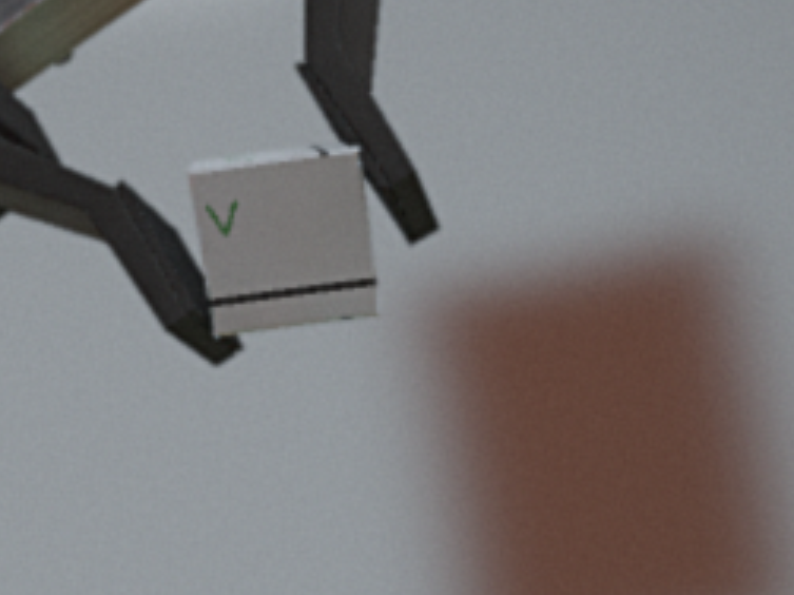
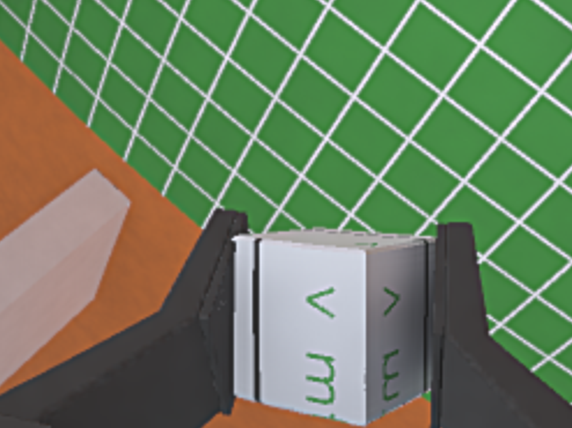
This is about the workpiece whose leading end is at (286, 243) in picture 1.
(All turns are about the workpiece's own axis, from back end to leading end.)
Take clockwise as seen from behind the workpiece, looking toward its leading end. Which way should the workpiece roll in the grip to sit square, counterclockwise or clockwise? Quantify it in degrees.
25° clockwise
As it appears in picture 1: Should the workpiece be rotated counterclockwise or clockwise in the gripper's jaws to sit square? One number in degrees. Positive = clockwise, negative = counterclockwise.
-25
